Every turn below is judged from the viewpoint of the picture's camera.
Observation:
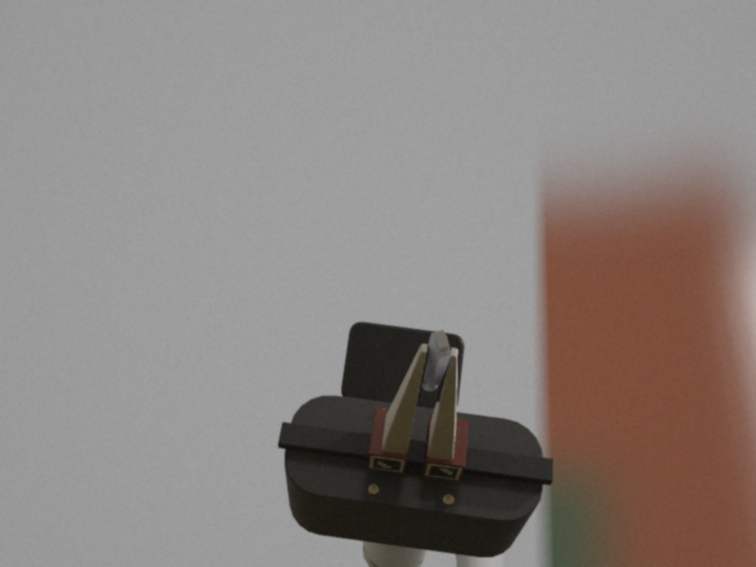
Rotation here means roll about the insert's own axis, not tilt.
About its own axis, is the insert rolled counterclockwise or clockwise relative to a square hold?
counterclockwise
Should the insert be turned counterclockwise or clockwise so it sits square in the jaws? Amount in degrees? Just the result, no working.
clockwise, 24 degrees
